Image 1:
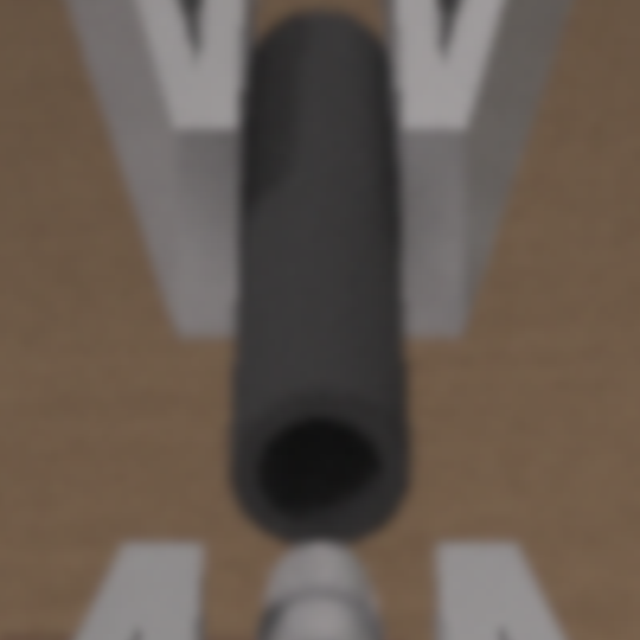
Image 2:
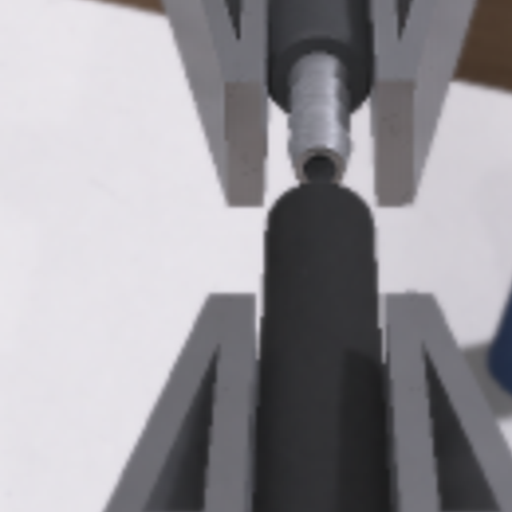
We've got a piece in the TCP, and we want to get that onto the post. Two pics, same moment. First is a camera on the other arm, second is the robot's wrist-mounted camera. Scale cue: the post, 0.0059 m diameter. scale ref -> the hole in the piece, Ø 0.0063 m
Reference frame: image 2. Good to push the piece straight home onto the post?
Yes. It's lined up and straight, so push it straight on.

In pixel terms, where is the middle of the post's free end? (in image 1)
(319, 587)

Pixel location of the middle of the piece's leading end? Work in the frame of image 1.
(319, 472)

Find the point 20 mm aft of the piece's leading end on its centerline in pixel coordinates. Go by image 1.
(319, 287)

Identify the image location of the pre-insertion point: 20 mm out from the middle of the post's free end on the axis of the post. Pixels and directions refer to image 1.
(319, 378)

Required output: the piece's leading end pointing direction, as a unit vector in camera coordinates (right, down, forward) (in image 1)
[0.00, 0.34, -0.94]

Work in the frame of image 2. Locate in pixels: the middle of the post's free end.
(319, 169)

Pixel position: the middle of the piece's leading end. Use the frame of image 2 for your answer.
(320, 227)

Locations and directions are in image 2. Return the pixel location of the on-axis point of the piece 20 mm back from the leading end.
(320, 360)

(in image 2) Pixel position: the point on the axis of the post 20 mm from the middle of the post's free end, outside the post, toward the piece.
(320, 287)

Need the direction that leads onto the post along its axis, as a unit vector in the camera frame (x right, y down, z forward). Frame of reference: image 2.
[0.01, -0.35, 0.94]

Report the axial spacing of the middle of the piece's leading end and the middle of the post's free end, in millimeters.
10.4

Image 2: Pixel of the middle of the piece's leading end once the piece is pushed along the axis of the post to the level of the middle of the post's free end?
(319, 169)

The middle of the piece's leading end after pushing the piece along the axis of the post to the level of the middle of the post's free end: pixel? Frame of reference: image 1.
(319, 587)
